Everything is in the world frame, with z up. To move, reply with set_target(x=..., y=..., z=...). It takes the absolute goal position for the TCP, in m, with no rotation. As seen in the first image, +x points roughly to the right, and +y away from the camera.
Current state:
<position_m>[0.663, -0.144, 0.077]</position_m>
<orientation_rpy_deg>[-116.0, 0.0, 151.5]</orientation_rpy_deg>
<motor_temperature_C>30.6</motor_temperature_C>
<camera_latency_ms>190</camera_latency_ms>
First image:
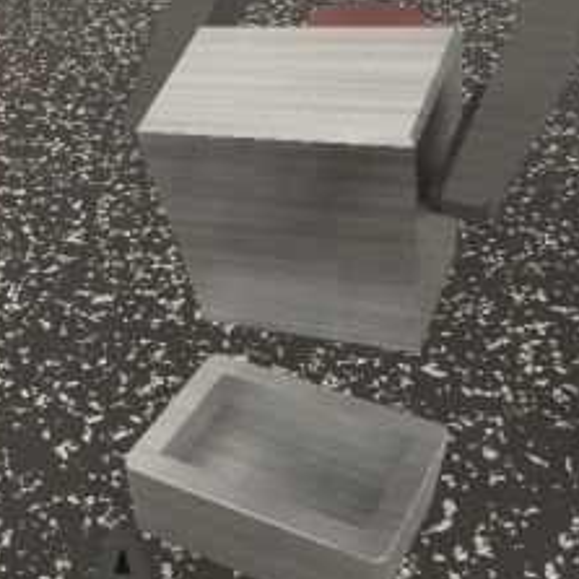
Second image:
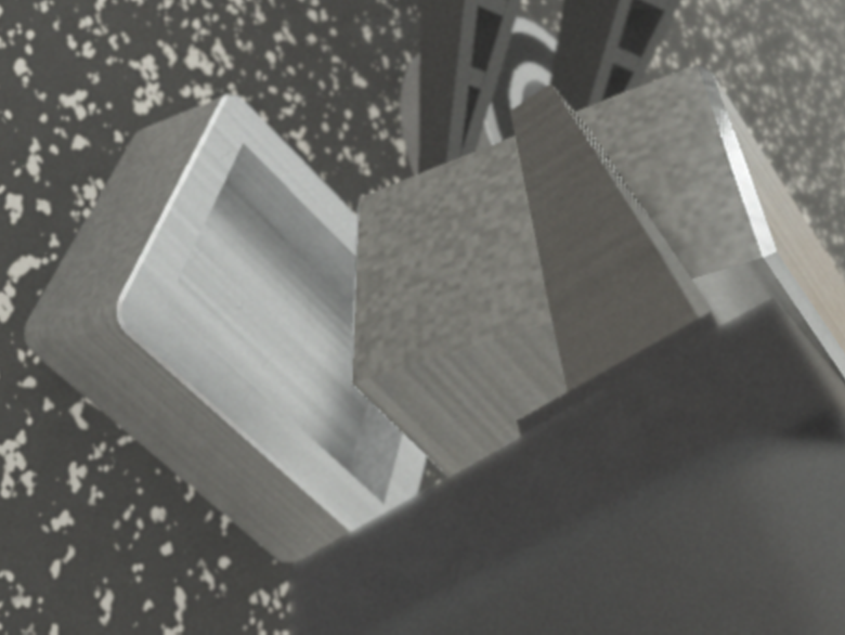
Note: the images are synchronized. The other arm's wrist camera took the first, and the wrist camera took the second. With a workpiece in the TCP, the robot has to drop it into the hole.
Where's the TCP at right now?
[0.663, -0.144, 0.077]

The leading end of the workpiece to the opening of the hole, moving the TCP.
set_target(x=0.656, y=-0.156, z=0.048)

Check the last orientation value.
[-116.0, 0.0, 151.5]

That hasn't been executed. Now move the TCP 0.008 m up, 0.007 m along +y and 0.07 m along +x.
set_target(x=0.733, y=-0.137, z=0.085)
